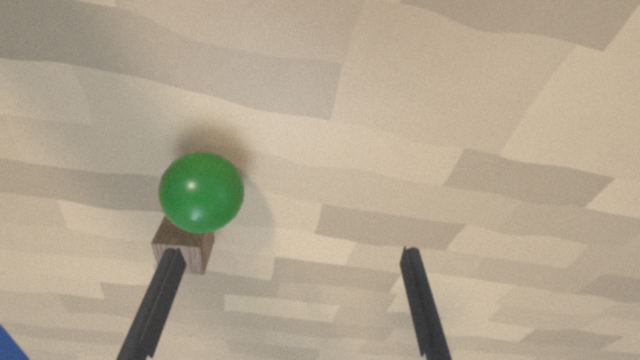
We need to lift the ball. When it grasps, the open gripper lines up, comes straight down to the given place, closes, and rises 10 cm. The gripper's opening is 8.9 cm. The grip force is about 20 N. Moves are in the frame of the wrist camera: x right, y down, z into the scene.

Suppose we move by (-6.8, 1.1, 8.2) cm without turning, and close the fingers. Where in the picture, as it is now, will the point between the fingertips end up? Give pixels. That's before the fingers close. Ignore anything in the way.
(200, 244)

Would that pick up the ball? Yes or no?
No
